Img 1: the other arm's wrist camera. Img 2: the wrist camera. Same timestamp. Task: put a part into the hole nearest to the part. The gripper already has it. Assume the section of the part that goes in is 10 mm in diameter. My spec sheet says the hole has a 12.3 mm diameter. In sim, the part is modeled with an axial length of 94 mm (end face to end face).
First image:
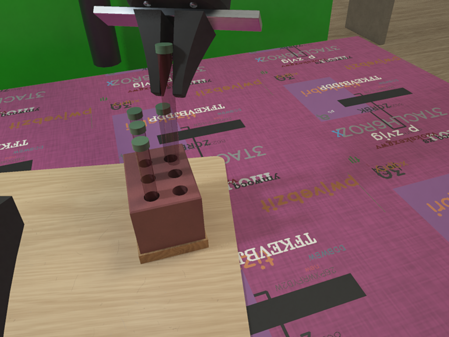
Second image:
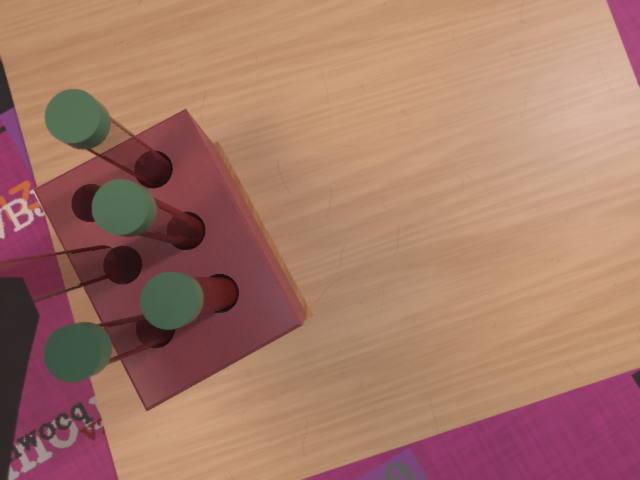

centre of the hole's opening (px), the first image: (175, 173)
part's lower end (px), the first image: (174, 162)
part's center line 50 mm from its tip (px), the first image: (169, 104)
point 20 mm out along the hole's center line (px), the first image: (172, 154)
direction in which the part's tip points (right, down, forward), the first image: [0.01, 0.87, 0.50]
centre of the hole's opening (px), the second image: (122, 265)
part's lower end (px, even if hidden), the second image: (104, 261)
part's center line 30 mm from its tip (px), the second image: (48, 275)
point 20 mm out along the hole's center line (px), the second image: (93, 262)
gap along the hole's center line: 11.8 mm
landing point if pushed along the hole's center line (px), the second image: (120, 263)
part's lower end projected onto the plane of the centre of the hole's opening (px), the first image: (175, 174)
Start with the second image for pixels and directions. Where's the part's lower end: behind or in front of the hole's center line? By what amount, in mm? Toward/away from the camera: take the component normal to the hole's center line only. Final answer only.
behind, 0.8 mm
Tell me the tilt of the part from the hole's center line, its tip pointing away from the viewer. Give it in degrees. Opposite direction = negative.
1
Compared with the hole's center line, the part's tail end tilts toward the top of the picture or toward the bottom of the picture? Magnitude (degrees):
down, 8°
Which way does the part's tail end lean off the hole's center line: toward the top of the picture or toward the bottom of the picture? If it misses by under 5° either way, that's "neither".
down
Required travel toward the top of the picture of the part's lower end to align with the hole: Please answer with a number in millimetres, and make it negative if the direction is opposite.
-0.5
